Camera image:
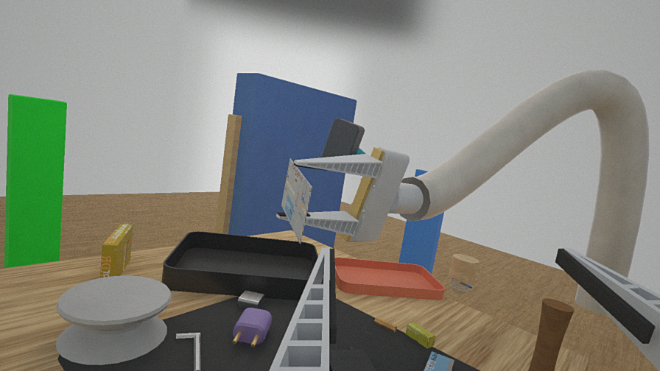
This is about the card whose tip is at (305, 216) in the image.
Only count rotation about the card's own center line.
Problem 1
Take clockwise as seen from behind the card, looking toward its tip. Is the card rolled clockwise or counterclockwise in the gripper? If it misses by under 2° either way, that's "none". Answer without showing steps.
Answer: Clockwise
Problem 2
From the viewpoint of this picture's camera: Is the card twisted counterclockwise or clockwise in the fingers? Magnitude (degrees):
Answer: Counterclockwise, 8°
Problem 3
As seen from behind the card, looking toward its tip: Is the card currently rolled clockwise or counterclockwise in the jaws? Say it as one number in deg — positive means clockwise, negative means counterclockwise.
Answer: 8
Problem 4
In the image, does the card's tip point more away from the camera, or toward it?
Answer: Toward
